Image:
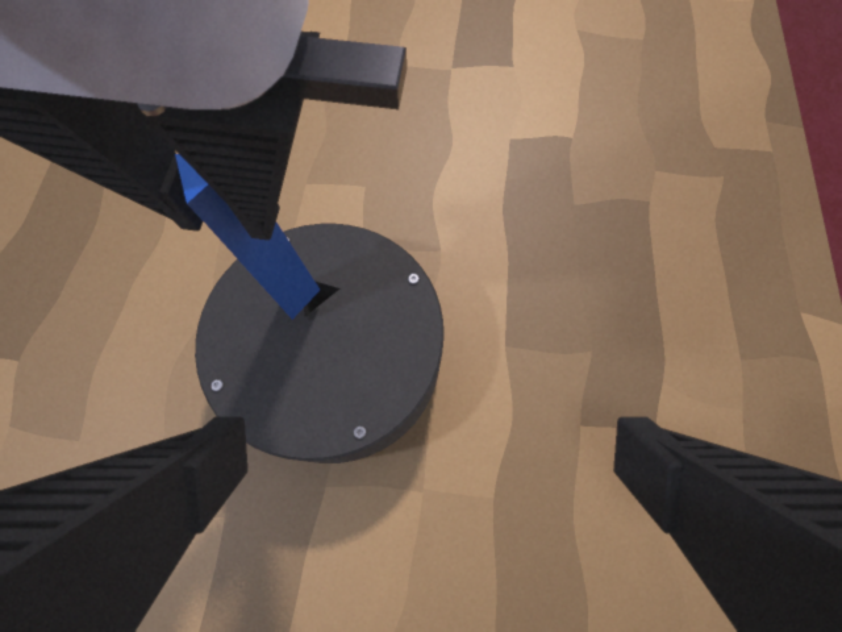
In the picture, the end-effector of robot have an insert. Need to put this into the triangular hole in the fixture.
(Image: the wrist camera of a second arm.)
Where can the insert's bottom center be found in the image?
(298, 298)
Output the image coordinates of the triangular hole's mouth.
(314, 293)
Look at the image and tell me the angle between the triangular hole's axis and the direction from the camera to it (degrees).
26
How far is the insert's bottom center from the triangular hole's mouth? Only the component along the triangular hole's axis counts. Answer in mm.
8 mm
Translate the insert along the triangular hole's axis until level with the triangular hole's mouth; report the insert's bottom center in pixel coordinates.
(302, 303)
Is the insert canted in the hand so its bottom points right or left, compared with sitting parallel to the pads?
right
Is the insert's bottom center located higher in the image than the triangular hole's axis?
no
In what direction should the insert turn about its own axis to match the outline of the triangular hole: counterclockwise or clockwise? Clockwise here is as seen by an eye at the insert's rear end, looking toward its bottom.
clockwise
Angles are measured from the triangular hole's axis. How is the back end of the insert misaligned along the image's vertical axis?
Tilted up
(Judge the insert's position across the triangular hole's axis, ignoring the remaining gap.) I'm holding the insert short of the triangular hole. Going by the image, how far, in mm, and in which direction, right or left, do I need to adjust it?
6 mm, right
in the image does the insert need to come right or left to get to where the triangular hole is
right
